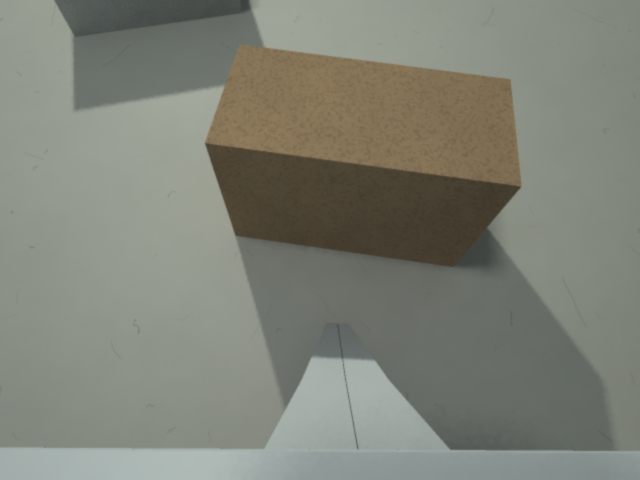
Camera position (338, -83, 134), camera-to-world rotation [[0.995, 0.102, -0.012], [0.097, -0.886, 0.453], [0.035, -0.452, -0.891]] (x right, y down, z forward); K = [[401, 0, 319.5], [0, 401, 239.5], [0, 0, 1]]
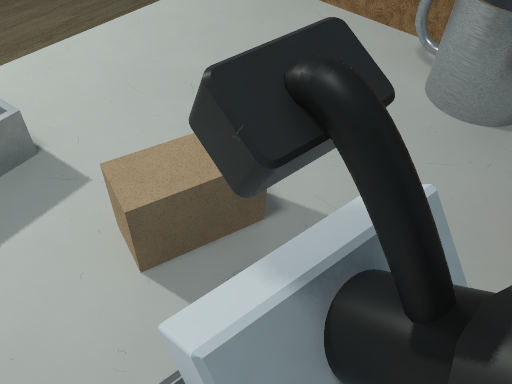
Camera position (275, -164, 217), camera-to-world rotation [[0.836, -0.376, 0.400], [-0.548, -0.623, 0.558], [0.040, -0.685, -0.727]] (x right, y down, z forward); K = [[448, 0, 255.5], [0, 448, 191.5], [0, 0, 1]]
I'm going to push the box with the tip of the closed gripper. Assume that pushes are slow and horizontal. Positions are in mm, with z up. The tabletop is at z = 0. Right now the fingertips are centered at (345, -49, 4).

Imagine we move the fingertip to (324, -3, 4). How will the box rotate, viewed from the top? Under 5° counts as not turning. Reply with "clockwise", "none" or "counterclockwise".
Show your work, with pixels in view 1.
The push goes from (336, 329) to (291, 204).
In view 1, it goes mostly up.
The center of mass is at (356, 166). Projected to the push's height, it's at (350, 201).
The push's line passes left of the center of mass.
Pushing up, left of the center of mass, turns it clockwise.
Answer: clockwise
